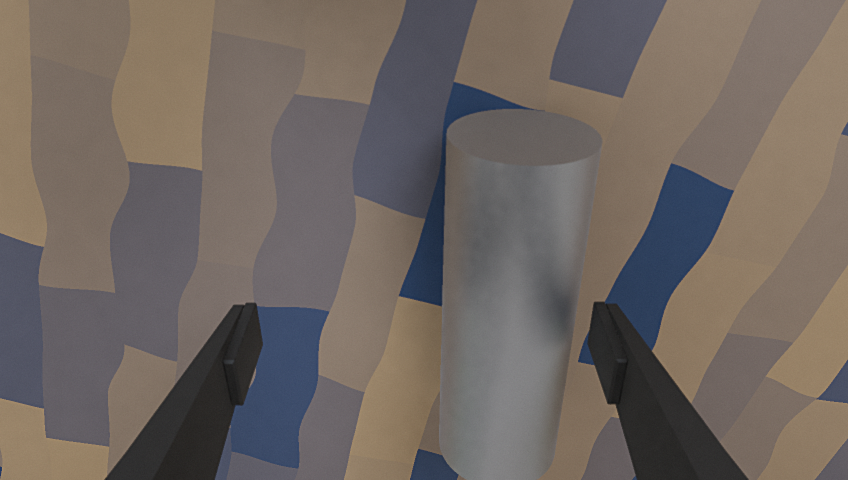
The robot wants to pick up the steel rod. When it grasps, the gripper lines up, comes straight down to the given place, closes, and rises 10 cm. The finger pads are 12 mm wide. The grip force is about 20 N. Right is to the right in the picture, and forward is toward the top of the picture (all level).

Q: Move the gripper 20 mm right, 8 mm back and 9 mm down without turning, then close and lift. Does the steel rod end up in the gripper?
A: Yes.

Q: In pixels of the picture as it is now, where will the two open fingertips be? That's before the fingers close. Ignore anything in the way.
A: (354, 326) and (658, 325)

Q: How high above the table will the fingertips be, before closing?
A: 11 mm

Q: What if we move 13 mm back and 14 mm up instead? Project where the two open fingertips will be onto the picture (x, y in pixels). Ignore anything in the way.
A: (253, 412) and (597, 411)

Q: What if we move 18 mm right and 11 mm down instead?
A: (345, 293) and (654, 292)

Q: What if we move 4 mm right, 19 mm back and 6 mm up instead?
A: (283, 407) and (602, 406)
